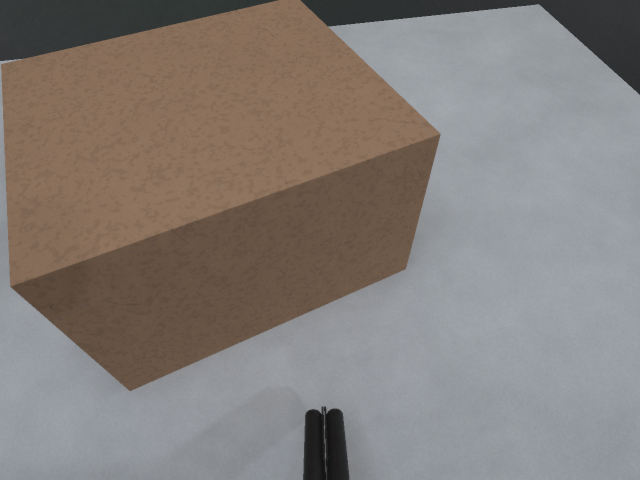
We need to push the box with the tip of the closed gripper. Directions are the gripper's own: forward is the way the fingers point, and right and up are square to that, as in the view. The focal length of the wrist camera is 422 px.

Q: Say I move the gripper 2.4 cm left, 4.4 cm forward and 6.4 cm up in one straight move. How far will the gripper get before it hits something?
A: About 4.3 cm

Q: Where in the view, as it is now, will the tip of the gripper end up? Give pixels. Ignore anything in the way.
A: (252, 195)

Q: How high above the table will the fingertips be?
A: 3.9 cm

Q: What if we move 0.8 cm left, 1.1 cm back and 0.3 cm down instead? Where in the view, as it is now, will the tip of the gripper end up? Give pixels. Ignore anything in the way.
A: (298, 456)

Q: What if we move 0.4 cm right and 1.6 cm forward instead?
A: (334, 389)

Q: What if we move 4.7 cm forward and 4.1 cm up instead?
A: (318, 251)
